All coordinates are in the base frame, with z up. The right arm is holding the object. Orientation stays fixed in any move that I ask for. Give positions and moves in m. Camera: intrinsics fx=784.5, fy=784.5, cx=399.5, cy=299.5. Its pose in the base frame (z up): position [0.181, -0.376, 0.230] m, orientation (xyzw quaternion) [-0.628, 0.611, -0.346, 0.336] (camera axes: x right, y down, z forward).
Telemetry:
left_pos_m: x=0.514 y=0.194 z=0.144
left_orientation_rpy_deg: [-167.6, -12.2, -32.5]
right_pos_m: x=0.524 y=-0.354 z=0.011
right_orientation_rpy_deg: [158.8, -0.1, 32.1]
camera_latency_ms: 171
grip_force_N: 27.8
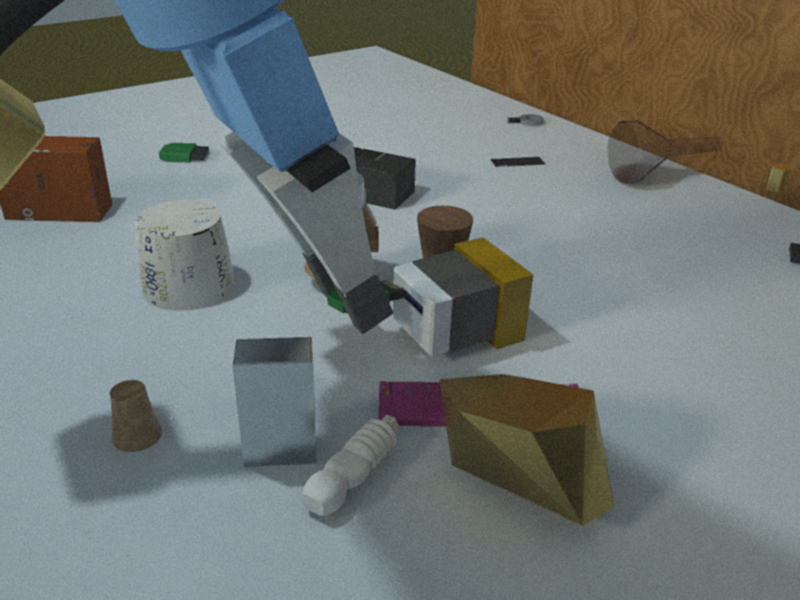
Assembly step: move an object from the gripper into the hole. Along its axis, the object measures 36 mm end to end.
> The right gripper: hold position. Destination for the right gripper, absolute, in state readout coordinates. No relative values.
x=0.524 y=-0.354 z=0.011
